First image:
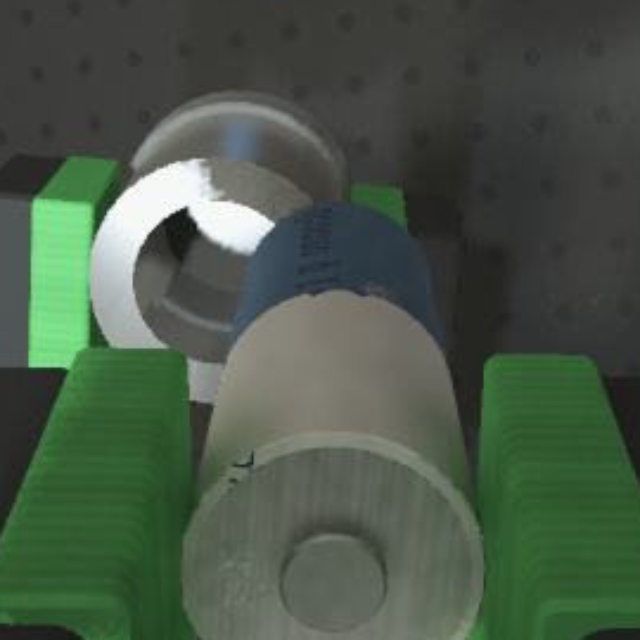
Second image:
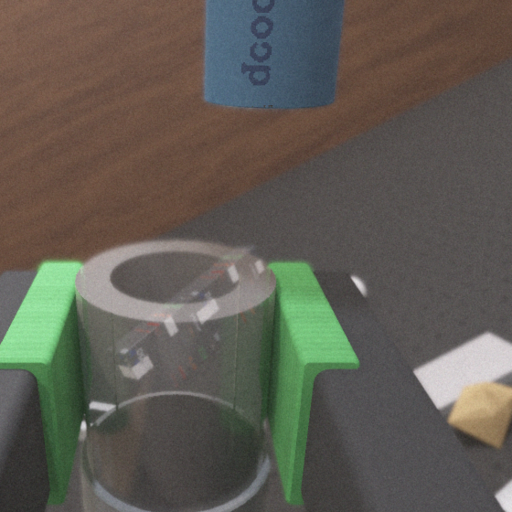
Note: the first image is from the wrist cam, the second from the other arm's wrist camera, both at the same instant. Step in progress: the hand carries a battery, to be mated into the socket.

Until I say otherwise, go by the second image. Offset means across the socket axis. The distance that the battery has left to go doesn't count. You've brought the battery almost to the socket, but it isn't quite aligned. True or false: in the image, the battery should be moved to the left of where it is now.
True
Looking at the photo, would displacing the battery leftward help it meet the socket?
Yes
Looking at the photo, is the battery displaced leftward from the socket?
No
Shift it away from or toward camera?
Toward
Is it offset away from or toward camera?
Away
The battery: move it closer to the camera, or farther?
Closer
